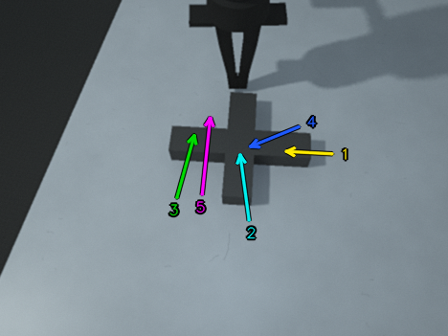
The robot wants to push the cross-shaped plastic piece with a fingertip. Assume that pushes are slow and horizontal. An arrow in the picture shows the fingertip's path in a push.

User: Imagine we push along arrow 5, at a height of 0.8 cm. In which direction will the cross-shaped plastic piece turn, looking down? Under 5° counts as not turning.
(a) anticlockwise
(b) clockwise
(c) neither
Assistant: b
